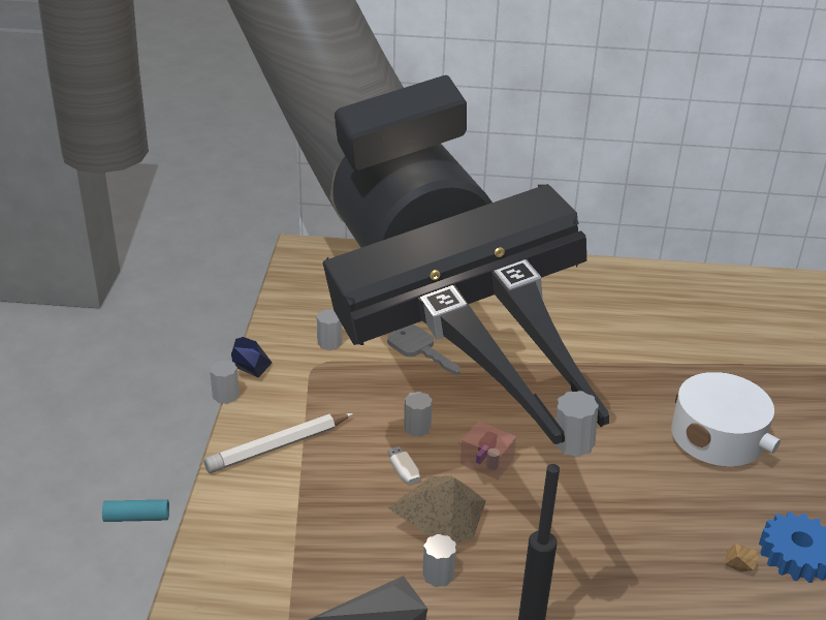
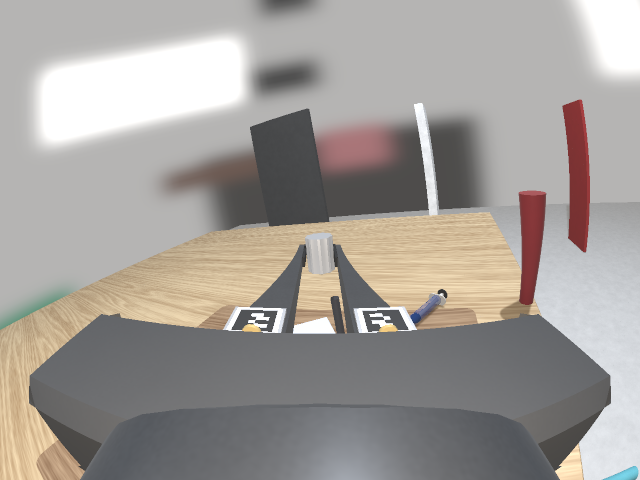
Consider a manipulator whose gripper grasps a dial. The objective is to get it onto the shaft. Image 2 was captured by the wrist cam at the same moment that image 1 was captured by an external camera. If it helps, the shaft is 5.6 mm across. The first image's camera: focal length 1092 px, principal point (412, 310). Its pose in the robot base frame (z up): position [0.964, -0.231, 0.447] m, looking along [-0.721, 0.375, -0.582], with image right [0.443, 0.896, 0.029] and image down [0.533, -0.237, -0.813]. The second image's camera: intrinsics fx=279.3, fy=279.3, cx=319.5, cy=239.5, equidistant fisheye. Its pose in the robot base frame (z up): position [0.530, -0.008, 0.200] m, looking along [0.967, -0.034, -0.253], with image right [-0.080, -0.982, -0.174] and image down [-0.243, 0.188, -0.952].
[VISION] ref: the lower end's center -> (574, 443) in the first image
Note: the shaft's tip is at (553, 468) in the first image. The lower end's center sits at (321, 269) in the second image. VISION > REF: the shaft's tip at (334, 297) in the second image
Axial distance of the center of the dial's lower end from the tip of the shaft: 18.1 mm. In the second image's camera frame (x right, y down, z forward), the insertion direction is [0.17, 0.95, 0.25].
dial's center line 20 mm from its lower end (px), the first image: (577, 407)
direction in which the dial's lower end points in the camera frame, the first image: [0.04, 0.79, 0.61]
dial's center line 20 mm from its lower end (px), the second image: (318, 239)
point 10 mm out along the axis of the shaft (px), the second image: (332, 283)
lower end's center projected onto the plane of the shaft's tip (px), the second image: (326, 295)
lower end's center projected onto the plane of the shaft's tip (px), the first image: (570, 474)

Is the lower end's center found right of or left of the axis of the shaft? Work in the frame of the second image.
left

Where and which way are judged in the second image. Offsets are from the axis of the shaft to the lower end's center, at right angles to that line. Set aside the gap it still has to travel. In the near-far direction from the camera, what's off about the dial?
It's too far from the camera.

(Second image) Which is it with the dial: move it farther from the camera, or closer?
Move it closer to the camera, 6.1 mm.
